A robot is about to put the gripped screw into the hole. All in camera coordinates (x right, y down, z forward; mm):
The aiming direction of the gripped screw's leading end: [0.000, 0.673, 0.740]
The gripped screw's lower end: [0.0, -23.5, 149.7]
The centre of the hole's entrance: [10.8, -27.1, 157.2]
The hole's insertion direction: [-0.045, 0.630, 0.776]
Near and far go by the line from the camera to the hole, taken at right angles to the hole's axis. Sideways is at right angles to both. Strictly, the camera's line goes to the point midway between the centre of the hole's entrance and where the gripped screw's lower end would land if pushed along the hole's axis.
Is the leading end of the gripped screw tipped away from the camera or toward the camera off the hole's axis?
toward
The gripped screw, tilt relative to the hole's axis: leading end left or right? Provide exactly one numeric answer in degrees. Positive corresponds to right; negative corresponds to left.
3
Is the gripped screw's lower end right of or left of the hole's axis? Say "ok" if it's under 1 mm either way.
left
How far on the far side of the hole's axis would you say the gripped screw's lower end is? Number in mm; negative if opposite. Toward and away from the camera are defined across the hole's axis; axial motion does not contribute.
-8.4
